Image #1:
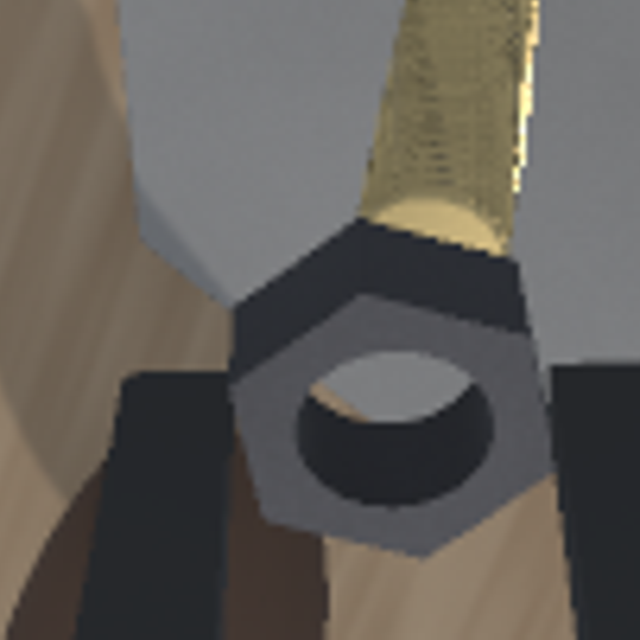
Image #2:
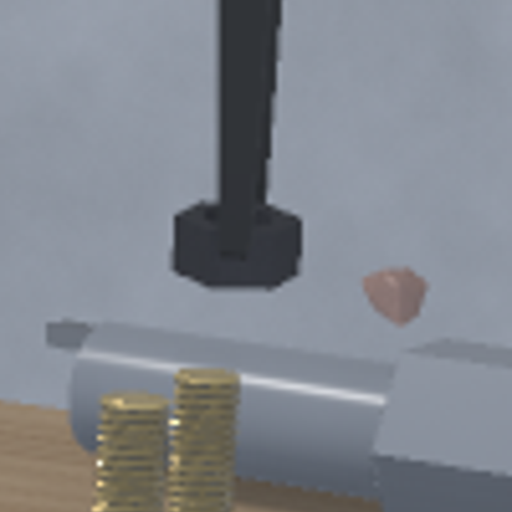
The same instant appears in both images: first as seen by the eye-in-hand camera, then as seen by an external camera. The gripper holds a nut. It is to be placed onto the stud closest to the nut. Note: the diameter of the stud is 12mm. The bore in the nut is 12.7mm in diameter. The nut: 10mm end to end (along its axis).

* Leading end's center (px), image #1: (388, 348)
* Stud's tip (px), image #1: (428, 261)
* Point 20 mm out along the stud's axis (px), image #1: (402, 411)
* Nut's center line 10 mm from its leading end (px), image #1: (394, 429)
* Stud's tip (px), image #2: (207, 373)
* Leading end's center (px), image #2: (235, 273)
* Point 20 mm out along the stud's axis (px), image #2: (214, 259)
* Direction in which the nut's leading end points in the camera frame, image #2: [-0.08, 0.97, 0.24]
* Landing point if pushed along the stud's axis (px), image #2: (229, 374)
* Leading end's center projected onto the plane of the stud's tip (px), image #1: (412, 220)

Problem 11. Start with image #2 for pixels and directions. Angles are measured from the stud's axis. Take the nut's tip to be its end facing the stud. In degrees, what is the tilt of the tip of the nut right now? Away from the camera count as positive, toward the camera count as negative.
+7.9°

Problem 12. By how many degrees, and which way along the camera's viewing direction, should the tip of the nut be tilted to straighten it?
7.9° toward the camera

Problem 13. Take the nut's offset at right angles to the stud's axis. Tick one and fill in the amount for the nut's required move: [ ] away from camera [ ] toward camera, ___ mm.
Toward camera, 1 mm

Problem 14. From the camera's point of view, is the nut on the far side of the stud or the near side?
The far side
